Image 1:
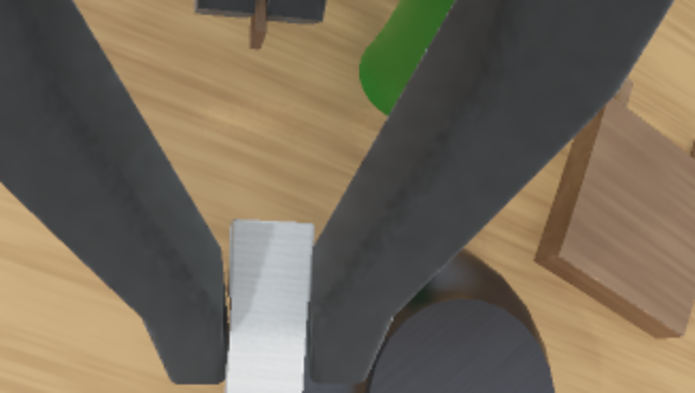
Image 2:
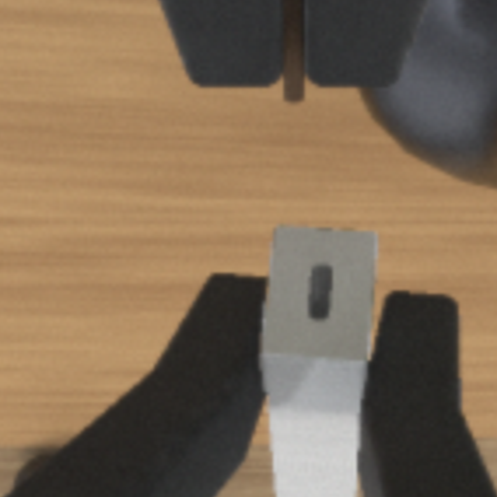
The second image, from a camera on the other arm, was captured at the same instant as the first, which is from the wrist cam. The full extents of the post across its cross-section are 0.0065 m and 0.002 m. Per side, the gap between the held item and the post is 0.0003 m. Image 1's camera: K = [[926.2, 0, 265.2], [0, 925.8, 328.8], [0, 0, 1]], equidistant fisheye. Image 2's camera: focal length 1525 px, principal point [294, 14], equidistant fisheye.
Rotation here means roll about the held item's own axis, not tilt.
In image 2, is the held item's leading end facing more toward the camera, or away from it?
toward

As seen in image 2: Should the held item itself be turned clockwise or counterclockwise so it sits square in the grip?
clockwise
